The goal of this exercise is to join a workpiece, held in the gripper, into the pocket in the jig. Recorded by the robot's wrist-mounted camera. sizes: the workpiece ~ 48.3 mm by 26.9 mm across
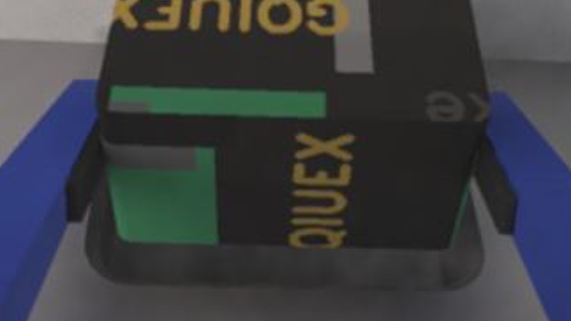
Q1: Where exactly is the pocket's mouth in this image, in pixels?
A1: (285, 183)
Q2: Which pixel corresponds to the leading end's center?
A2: (287, 169)
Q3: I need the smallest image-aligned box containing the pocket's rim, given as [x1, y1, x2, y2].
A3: [94, 99, 477, 280]
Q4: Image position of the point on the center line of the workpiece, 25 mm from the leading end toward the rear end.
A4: (293, 56)
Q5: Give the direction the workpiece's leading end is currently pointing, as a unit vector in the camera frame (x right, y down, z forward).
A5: [-0.03, 0.72, 0.70]
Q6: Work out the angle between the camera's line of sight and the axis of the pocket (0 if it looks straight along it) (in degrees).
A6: 39 degrees
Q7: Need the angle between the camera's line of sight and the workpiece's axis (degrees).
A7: 36 degrees
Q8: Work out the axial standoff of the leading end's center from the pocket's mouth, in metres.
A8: 0.003 m
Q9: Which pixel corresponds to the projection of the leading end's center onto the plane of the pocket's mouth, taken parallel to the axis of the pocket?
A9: (285, 182)
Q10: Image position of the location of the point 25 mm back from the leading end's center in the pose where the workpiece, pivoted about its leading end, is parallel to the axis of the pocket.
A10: (302, 50)
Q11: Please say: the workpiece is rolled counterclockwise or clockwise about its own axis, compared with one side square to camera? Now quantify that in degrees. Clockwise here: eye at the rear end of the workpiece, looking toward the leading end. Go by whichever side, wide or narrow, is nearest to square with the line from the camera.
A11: counterclockwise, 2 degrees
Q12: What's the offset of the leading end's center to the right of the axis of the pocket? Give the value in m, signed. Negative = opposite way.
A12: 0.000
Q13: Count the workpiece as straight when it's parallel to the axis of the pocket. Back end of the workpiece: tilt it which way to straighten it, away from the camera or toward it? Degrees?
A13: Away from the camera, 3°
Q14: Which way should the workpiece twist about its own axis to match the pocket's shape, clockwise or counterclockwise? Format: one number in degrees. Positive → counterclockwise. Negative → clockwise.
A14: 2
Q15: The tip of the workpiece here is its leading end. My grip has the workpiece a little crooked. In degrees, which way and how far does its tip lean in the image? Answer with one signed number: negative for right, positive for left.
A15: -3°
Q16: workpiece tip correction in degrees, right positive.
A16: -3
